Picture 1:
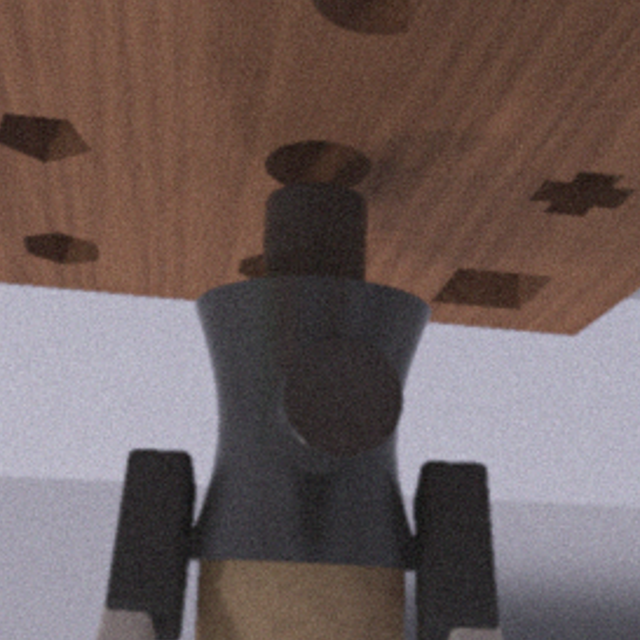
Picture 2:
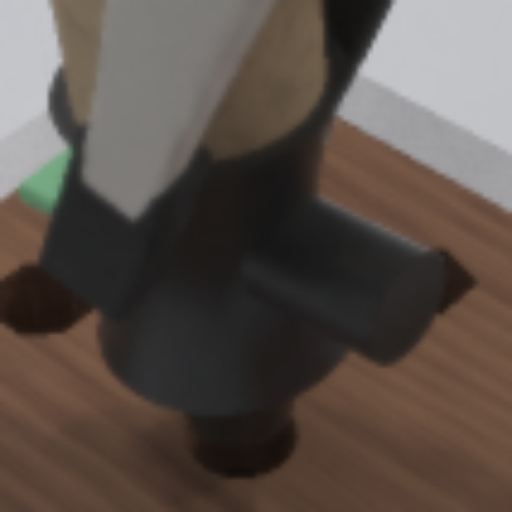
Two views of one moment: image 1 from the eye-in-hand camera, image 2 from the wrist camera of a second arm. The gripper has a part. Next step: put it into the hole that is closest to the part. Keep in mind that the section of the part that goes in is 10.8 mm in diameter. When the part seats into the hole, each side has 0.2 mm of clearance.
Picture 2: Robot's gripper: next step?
Tilt the part's rear end 4 degrees right and 2 degrees towards the camera, pivoting on its tip. Then slide it straight in.
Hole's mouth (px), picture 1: (317, 167)
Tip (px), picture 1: (316, 201)
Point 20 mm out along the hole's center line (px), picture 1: (309, 348)
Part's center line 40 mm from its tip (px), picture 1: (300, 587)
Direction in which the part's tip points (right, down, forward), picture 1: [0.05, -0.99, 0.14]
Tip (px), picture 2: (239, 408)
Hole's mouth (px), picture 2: (241, 434)
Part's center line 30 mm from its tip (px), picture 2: (207, 161)
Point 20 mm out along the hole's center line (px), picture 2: (236, 288)
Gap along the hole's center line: 3.9 mm
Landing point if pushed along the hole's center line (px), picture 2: (240, 434)
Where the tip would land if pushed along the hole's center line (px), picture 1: (318, 167)
